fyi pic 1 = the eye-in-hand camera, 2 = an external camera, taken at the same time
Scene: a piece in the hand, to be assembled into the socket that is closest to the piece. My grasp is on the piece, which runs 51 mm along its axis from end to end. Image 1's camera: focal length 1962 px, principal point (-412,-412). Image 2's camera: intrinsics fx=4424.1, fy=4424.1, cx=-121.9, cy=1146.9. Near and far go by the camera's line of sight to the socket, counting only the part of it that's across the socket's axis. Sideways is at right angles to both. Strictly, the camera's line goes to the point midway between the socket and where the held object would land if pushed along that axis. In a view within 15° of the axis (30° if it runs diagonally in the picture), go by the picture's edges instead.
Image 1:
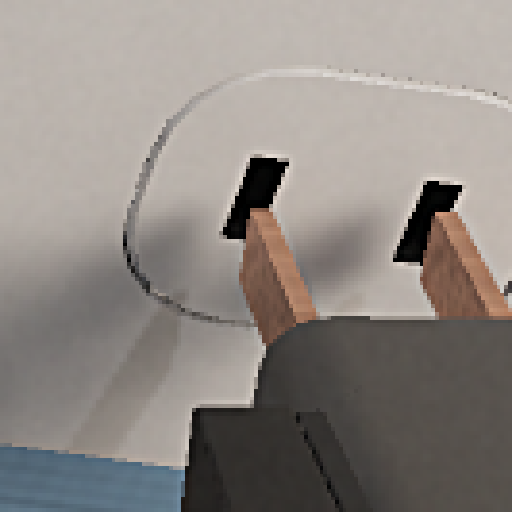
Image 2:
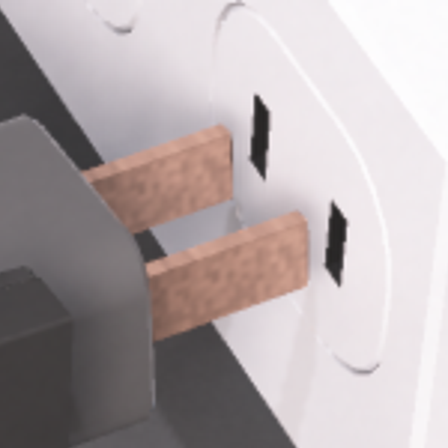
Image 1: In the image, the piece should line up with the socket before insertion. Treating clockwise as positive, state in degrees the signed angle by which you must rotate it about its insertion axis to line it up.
+9°

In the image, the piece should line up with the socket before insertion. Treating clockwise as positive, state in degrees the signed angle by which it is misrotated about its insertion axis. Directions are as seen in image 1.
-9°

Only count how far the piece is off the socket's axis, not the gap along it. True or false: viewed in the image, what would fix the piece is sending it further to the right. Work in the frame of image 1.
True

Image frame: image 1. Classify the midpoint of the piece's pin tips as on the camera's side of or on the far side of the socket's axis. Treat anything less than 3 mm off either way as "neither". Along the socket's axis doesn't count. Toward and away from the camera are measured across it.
neither
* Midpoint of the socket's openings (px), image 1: (341,211)
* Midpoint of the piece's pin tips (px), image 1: (344,242)
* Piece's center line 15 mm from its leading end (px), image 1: (424,413)
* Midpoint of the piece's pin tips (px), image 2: (268,203)
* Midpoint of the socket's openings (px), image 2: (297,190)
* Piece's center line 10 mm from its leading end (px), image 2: (153,243)
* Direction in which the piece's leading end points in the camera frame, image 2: [0.91, -0.36, 0.21]
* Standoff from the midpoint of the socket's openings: 2.4 mm
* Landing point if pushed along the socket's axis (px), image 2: (295,193)
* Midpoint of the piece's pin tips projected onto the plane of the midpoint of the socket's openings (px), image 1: (333,218)

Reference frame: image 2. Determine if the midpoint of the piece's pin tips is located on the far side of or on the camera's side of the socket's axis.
Far side

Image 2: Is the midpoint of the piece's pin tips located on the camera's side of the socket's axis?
No
